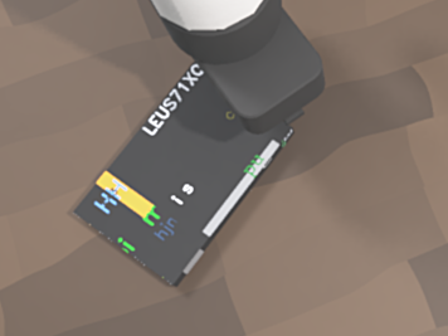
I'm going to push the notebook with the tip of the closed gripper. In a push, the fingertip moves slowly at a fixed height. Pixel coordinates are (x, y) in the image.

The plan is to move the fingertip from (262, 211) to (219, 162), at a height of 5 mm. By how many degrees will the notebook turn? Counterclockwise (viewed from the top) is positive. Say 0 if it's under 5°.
18
